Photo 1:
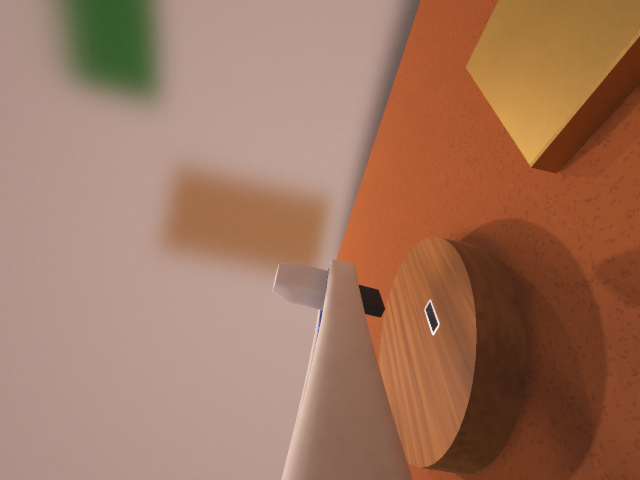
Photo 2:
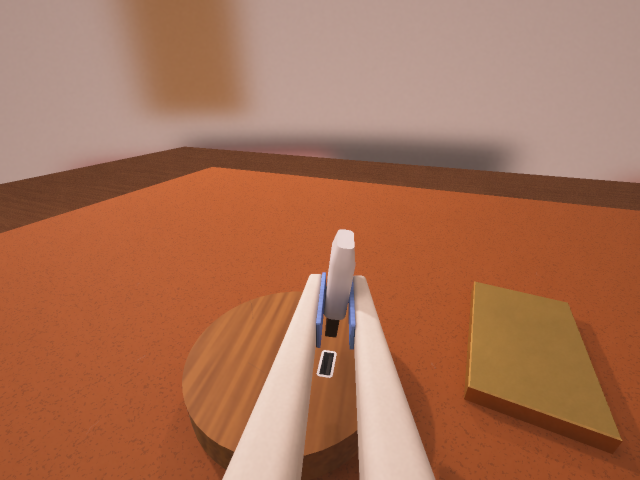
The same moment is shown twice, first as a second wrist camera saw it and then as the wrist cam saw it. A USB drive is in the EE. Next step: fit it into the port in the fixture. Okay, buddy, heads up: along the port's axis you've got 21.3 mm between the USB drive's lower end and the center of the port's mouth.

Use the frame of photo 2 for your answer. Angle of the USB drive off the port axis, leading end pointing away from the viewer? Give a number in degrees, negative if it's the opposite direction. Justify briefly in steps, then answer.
If it were straight, the USB drive would be seen about 48° from end-on
It's seen about 44° from end-on
Its back end leans 48 - 44 = 4° toward the viewer, so its leading end points away from the viewer
So: 4
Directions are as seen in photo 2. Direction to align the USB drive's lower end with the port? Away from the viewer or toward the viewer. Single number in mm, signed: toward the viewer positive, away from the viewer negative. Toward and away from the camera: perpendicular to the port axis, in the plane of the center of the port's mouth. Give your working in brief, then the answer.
Photo 2: leading end at (331, 325), port at (327, 363)
Photo 1: leading end at (379, 303), port at (431, 316)
Let g be the gap along the axis, d the offset away from photo 2's camera, and s the offset to the right in photo 2
s ≈ 1.5 mm
In photo 2 it looks 14.0 mm out along the axis: 0.66 g + 0.75 d - 0.01 s = 14.0
In photo 1 it looks 18.9 mm out along the axis: 0.9 g + 0.36 d - 0.24 s = 18.9
Solving: g = 21.5 mm, d = -0.2 mm
So: -0.2
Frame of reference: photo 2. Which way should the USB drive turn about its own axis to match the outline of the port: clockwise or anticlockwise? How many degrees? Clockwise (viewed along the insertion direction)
clockwise, 7°
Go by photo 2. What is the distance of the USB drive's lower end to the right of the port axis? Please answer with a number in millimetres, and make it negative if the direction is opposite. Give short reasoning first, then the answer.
Leading end at (331, 325), port at (327, 363)
Gap along the axis ≈ 21.3 mm
Pushed straight in, it lands at (330, 363)
Its miss has a component of 3.5 px to the right
Scale that way ≈ 2.3 px/mm
Offset = 3.5 / 2.3 = 1.5 mm
So: 1.5
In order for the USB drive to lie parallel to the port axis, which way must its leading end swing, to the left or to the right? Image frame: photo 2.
right
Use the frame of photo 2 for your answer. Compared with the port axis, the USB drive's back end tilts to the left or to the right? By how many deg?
right, 6°
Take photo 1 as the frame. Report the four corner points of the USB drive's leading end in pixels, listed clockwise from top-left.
(379, 289), (385, 308), (380, 318), (374, 298)
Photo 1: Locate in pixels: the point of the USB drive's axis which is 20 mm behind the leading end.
(330, 290)
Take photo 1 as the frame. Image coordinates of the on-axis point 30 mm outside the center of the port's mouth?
(356, 302)
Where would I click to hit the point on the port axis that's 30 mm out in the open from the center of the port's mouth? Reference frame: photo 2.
(327, 308)
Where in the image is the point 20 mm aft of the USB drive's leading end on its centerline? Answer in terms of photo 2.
(337, 287)
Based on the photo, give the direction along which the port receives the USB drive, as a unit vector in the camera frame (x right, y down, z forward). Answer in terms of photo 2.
[-0.01, 0.89, 0.46]
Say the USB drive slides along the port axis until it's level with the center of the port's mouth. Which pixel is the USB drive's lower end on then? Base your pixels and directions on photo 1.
(433, 313)
